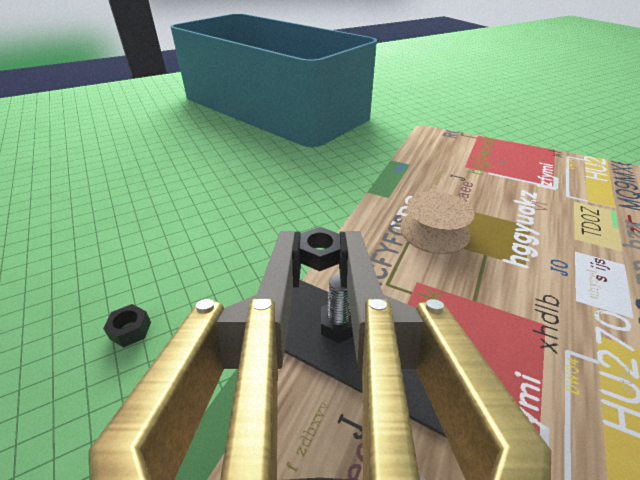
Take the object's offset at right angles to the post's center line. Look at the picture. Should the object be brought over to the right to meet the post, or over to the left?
right

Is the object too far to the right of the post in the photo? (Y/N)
N

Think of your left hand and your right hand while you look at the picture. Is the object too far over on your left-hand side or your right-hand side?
It's too far over on the left-hand side.

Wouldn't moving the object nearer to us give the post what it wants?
Yes
